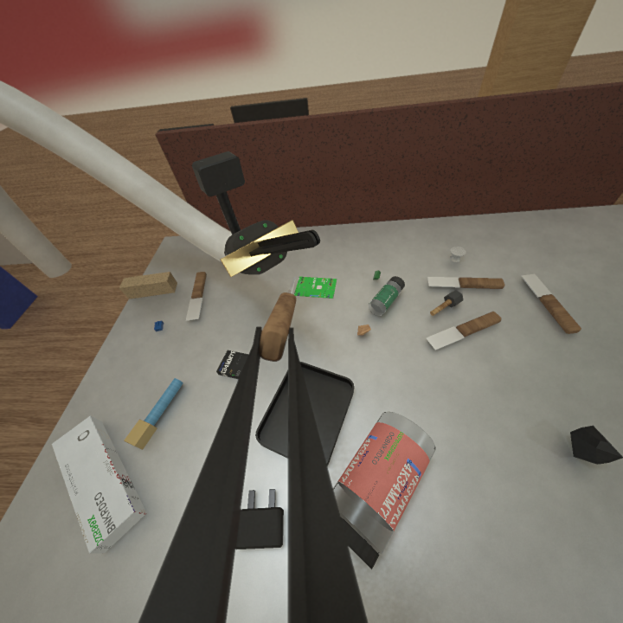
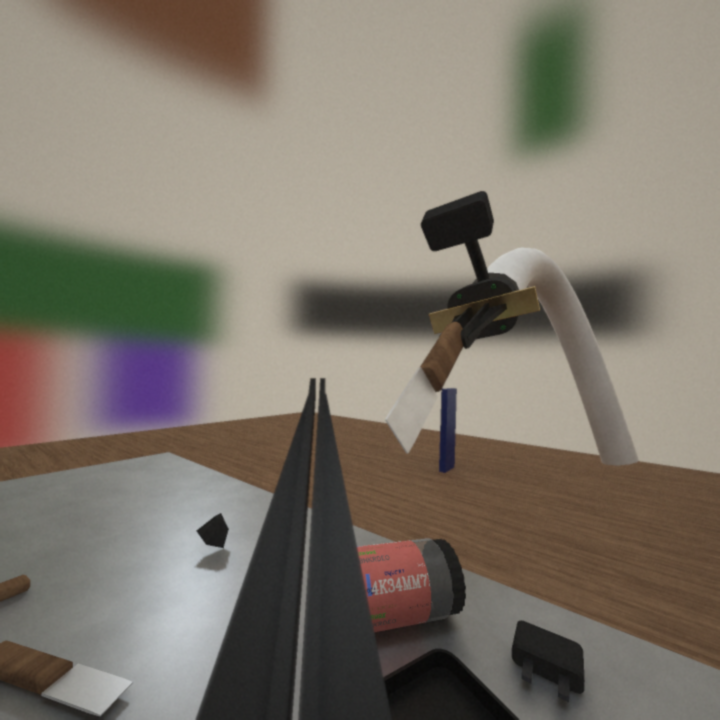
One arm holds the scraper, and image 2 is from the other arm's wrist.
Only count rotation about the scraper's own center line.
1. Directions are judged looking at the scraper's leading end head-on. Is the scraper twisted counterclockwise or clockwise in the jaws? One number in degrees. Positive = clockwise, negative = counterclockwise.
-9
